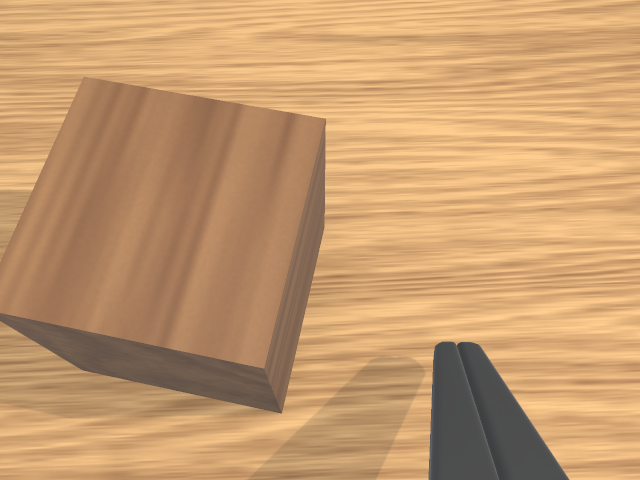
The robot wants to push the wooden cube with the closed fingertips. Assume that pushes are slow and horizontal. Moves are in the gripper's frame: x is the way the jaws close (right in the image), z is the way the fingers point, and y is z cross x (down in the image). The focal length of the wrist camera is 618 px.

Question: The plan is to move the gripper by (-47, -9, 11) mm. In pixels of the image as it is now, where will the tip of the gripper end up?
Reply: (248, 287)

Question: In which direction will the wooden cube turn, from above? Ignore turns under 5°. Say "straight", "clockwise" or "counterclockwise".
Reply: straight

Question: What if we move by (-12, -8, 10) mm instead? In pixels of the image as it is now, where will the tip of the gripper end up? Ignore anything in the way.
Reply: (400, 296)

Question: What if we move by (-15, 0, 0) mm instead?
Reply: (389, 348)
